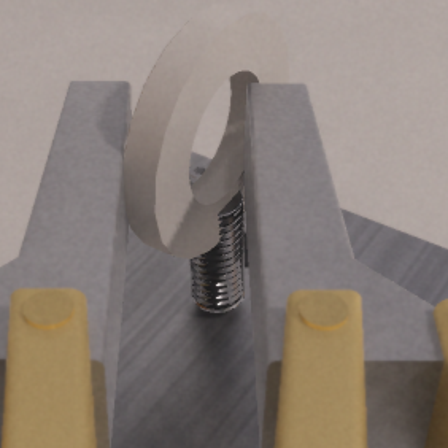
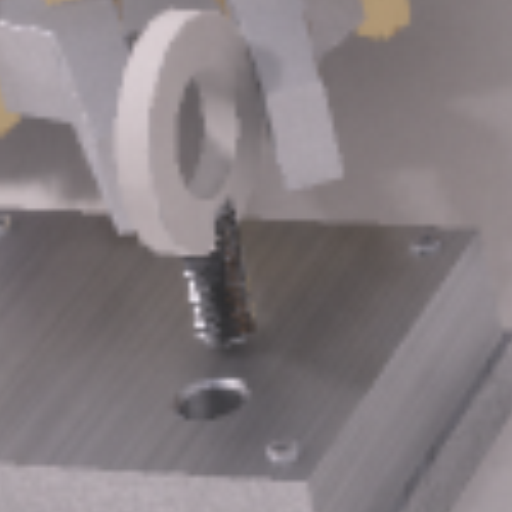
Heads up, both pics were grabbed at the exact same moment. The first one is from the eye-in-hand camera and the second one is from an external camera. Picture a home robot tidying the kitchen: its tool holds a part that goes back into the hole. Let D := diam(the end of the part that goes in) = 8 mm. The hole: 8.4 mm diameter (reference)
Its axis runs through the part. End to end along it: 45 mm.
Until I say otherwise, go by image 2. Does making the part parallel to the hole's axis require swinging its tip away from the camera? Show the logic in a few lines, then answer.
Tip at (226, 332)
30 mm back along its center line: (189, 129)
If it were straight, that would be at (178, 138)
The difference has a component of 7.6 px away from the camera
At about 3.67 px/mm, that's 7.6 / 3.67 = 2.1 mm
Its rear end leans asin(2.1 / 30) = 4° that way, so its tip points toward the camera
Answer: Yes

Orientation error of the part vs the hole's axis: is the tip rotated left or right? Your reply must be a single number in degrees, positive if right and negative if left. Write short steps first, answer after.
Tip at (226, 332)
30 mm back along its center line: (189, 129)
If it were straight, that would be at (178, 138)
The difference has a component of 12.8 px right
At about 7.83 px/mm, that's 12.8 / 7.83 = 1.6 mm
Its rear end leans asin(1.6 / 30) = 3° that way, so its tip points left
Answer: -3

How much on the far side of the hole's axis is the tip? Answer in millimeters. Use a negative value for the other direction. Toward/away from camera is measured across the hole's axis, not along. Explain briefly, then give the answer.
Image 2: tip at (226, 332), hole at (209, 399)
Image 1: tip at (218, 293), hole at (245, 245)
Let g be the gap along the axis, d the offset away from image 2's camera, and s the offset to the right in image 2
s ≈ 4.2 mm
In image 2 it looks 8.0 mm out along the axis: 0.85 g + 0.52 d = 8.0
In image 1 it looks -7.1 mm out along the axis: 0.76 g - 0.65 d - 0.03 s = -7.1
Solving: g = 1.7 mm, d = 12.7 mm
Answer: +12.7
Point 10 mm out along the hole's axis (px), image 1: (248, 195)
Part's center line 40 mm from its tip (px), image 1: (208, 63)
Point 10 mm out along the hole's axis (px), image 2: (193, 335)
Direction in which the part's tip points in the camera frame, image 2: [0.09, 0.90, 0.43]
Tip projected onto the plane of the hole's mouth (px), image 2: (229, 343)
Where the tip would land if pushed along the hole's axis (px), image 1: (217, 302)
